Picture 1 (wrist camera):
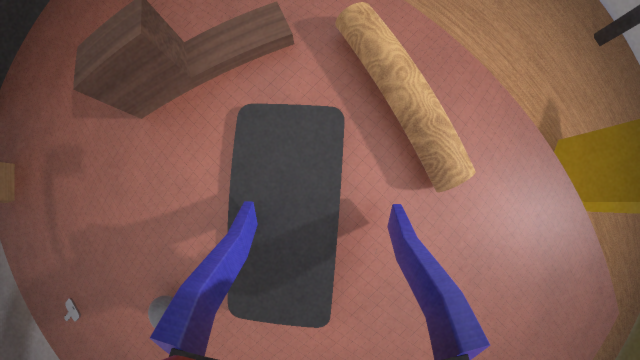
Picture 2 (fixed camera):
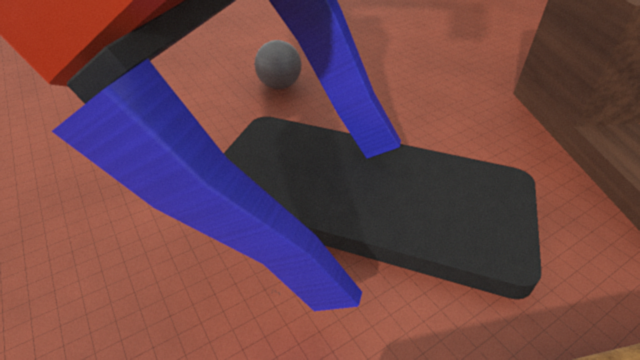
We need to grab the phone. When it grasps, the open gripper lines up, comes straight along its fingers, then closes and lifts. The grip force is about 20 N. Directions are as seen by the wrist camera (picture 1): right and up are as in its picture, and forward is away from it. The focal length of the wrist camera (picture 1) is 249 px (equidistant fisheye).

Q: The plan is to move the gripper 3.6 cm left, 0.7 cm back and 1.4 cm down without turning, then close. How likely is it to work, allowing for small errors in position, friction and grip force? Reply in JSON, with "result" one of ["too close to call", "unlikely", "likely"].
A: {"result": "unlikely"}
